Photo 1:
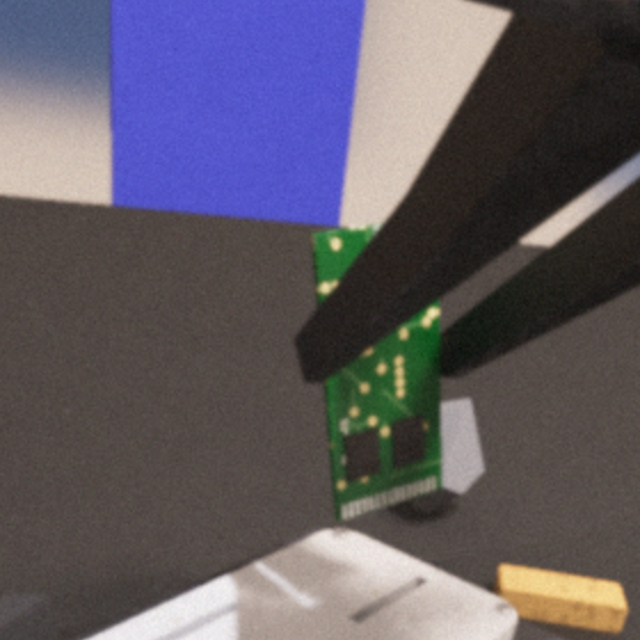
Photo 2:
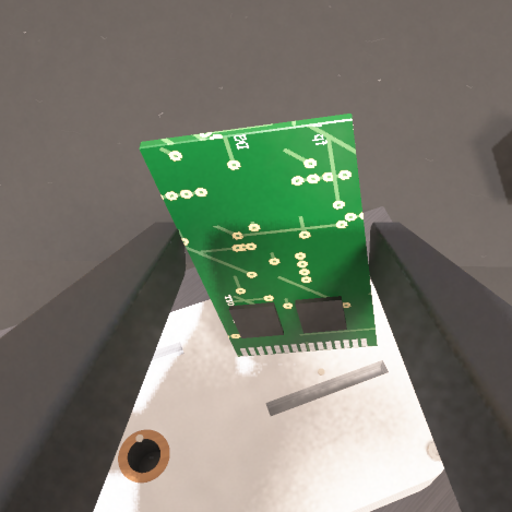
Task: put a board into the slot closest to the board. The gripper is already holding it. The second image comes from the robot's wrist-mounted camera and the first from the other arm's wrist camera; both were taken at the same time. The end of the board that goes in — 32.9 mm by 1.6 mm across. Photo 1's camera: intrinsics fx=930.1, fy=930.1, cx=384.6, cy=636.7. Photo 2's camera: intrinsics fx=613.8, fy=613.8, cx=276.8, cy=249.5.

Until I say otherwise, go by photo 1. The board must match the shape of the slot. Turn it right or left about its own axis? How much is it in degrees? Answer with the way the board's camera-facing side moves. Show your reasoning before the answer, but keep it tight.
Across its leading end, its midline runs from (337, 521) to (440, 487)
Matched to the slot, that would run from (352, 527) to (424, 481)
So it's rolled about 20° left
Answer: right, 20°
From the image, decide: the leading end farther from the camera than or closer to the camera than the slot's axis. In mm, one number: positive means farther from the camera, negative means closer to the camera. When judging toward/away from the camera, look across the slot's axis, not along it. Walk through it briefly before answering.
Photo 1: leading end at (390, 503), slot at (390, 598)
Photo 2: leading end at (306, 348), slot at (327, 387)
Let g be the gap along the axis, d the offset away from photo 1's camera, and s the offset to the right in photo 1
s ≈ -4.3 mm
In photo 1 it looks 24.1 mm out along the axis: 0.87 g + 0.5 d = 24.1
In photo 2 it looks 8.0 mm out along the axis: 0.33 g + 0.82 d - 0.47 s = 8.0
Solving: g = 30.6 mm, d = -5.0 mm
Answer: -5.0
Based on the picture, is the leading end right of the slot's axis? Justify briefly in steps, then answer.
Leading end at (390, 503), slot at (390, 598)
Gap along the axis ≈ 30.5 mm
Pushed straight in, it lands at (373, 604)
Its miss has a component of 15.3 px left
Scale that way ≈ 3.59 px/mm
Offset = 15.3 / 3.59 = 4.3 mm
Answer: no
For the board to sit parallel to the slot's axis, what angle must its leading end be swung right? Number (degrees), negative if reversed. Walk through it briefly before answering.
Leading end at (390, 503)
50 mm back along its center line: (380, 303)
If it were straight, that would be at (423, 306)
The difference has a component of 43.7 px left
At about 4.34 px/mm, that's 43.7 / 4.34 = 10.1 mm
Its tail end leans asin(10.1 / 50) = 12° that way, so its leading end points right
Answer: -12
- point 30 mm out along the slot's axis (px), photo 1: (407, 500)
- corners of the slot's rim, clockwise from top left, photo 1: (347, 617), (418, 575), (429, 580), (359, 623)
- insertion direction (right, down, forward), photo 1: [-0.15, 0.83, 0.53]
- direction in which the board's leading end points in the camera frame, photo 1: [0.05, 0.85, 0.52]
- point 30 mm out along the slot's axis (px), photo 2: (333, 345)
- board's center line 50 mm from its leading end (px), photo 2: (264, 205)
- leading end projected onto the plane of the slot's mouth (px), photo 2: (304, 391)
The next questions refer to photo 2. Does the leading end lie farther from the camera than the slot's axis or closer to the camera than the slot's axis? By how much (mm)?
closer, 1.7 mm
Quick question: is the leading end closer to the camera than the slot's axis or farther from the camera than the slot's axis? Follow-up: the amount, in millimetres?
closer, 1.7 mm
